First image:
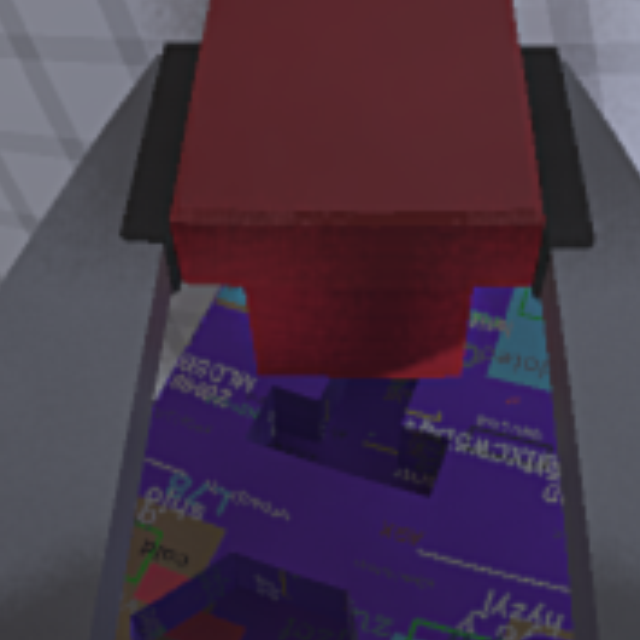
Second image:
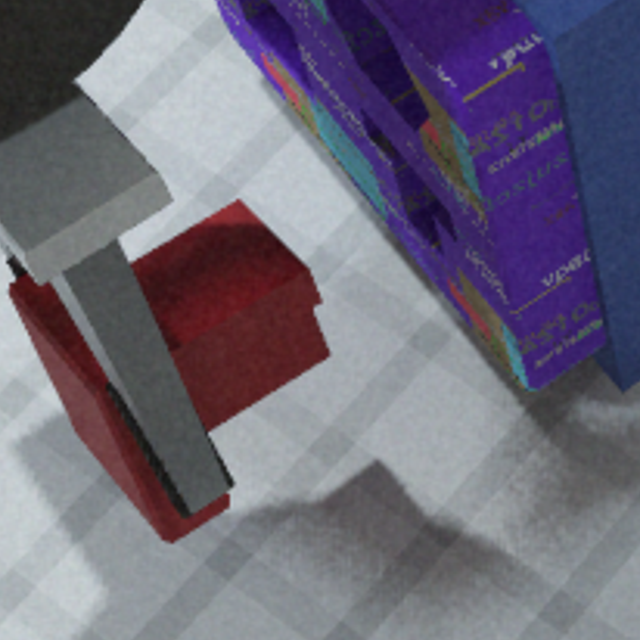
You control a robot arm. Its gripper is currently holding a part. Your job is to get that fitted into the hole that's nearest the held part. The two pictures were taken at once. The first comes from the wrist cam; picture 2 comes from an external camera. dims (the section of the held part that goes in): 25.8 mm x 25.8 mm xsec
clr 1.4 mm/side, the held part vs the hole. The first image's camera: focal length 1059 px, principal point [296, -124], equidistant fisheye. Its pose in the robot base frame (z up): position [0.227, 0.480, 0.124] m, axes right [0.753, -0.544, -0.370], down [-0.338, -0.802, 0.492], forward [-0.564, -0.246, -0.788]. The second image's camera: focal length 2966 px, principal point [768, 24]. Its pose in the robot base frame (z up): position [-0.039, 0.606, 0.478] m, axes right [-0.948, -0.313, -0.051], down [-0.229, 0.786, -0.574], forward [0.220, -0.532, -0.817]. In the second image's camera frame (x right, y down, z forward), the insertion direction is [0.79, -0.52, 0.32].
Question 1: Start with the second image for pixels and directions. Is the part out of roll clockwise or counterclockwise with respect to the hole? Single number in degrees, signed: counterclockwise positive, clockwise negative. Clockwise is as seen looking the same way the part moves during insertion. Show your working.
Across its leading end, its midline runs from [273, 232] to [318, 341]
Matched to the hole, that would run from [286, 246] to [306, 327]
So it's rolled about 18° counterclockwise
=> 18
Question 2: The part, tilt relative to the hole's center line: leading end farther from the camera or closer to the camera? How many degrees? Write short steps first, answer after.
If it were straight, the part would be seen about 82° from end-on
It's seen about 79° from end-on
Its tail end leans 82 - 79 = 3° closer to the camera, so its leading end points farther from the camera
=> farther, 3°
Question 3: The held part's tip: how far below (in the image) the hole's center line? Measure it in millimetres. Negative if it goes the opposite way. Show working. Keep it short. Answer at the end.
Leading end at [296, 287], hole at [415, 200]
Gap along the axis ≈ 25.6 mm
Pushed straight in, it lands at [420, 206]
Its miss has a component of 7.8 px down in the image
Scale that way ≈ 5.76 px/mm
Offset = 7.8 / 5.76 = 1.4 mm
=> 1.4
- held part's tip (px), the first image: [361, 294]
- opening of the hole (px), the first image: [368, 393]
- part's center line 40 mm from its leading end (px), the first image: [359, 91]
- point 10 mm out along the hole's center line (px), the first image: [369, 358]
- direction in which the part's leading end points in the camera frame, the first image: [0.05, 0.82, 0.57]
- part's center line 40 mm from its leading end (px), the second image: [90, 413]
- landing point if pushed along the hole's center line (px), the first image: [357, 390]
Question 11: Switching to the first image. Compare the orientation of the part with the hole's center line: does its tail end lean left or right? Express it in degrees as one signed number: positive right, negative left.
-1
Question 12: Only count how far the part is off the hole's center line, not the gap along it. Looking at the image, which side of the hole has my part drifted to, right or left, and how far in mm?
Left, 1.6 mm
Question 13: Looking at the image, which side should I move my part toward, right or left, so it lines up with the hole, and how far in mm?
Right, 1.6 mm
